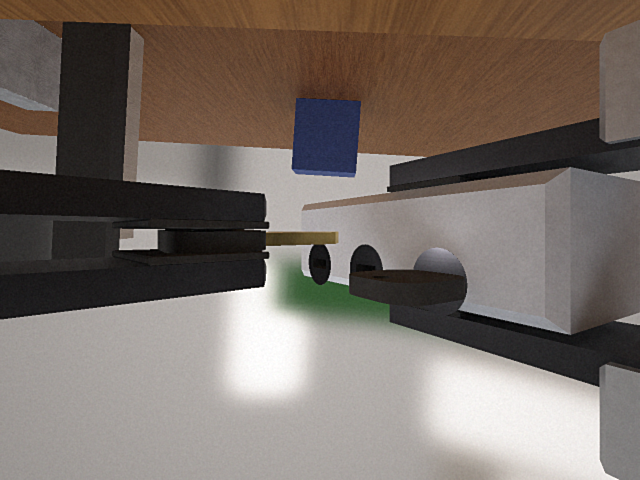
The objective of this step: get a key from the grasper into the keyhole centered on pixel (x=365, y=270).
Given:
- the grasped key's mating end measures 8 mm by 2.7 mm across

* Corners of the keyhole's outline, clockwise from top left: [356, 263], [375, 266], [375, 277], [356, 274]
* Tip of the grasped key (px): [335, 237]
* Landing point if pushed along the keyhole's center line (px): [370, 236]
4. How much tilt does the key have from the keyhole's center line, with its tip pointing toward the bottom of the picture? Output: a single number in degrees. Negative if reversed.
-0.6
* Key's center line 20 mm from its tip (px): [260, 238]
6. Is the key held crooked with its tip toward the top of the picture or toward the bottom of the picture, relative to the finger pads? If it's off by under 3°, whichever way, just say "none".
none
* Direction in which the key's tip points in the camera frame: [0.83, -0.01, 0.55]
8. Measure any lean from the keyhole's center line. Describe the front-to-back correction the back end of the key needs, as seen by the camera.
Leaning away from the camera
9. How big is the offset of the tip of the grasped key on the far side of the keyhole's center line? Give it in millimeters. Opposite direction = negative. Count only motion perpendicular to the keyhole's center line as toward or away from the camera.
-3
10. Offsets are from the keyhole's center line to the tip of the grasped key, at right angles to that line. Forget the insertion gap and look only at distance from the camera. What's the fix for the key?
Move it away from the camera.
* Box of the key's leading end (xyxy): [332, 231, 338, 242]
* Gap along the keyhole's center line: 11 mm
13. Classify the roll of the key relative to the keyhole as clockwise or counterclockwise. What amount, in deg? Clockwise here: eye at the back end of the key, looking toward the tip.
1.9° clockwise
